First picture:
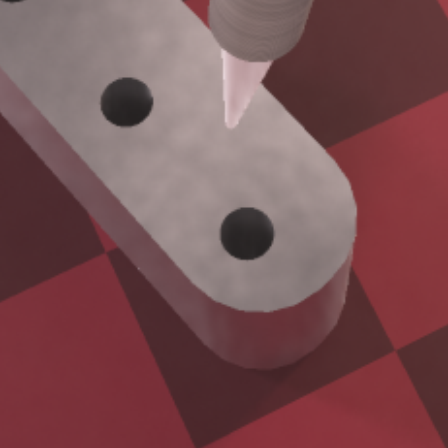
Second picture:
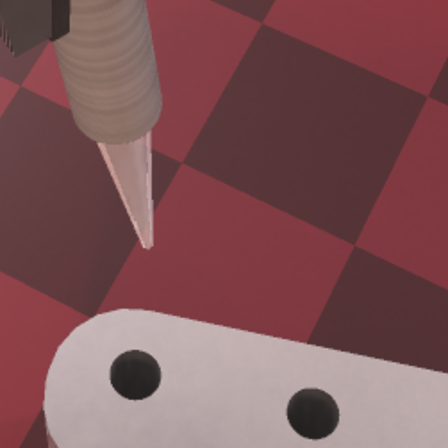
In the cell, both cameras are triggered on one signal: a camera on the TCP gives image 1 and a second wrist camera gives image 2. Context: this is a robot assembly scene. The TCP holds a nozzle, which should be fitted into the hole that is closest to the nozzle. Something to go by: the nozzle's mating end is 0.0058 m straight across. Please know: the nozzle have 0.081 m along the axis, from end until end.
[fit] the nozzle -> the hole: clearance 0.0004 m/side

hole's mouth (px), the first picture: (246, 233)
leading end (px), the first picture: (231, 122)
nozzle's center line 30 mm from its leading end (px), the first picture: (255, 22)
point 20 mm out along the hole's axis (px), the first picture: (243, 185)
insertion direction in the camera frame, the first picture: [-0.01, 0.41, 0.91]
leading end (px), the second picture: (147, 243)
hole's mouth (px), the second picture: (135, 374)
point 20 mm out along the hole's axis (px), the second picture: (137, 318)
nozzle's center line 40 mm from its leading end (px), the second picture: (106, 56)
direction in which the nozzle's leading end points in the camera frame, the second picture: [0.13, 0.51, 0.85]
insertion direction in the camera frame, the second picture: [0.02, 0.52, 0.85]
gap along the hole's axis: 40.7 mm
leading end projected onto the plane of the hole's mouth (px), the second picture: (141, 371)
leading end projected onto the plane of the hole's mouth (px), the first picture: (239, 233)

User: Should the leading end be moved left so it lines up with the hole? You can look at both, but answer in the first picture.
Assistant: no

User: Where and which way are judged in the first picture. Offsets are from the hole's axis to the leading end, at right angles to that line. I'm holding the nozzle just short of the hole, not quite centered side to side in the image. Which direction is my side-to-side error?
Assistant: Leftward.

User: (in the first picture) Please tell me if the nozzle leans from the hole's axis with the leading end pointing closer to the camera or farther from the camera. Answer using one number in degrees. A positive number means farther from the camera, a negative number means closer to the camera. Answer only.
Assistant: 3.4

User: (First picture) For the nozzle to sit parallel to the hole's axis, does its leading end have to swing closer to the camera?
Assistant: yes

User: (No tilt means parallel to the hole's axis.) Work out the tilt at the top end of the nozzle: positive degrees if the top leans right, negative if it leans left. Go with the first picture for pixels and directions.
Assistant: +5.1°

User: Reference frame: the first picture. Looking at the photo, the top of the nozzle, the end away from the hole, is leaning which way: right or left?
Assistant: right
